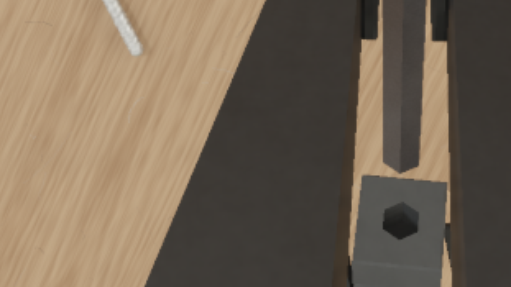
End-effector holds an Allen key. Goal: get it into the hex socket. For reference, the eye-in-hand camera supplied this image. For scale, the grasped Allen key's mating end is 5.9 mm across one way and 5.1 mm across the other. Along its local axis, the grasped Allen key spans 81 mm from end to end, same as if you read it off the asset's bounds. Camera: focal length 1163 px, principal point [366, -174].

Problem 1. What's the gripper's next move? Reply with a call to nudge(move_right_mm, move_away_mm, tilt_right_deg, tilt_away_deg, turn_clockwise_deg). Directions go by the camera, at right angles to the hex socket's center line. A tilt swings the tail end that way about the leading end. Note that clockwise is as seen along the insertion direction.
nudge(0.1, 0.0, 0, 0, 0)
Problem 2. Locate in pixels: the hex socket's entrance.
[400, 220]
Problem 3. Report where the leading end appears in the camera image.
[401, 156]
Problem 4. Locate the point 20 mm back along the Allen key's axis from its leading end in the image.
[403, 83]
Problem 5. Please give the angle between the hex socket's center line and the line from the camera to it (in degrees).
24.4
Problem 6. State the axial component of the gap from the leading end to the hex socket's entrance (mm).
21.4
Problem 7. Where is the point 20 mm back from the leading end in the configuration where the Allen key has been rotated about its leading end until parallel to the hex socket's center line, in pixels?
[403, 83]
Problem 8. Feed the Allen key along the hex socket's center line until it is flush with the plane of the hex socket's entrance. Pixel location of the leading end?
[400, 220]
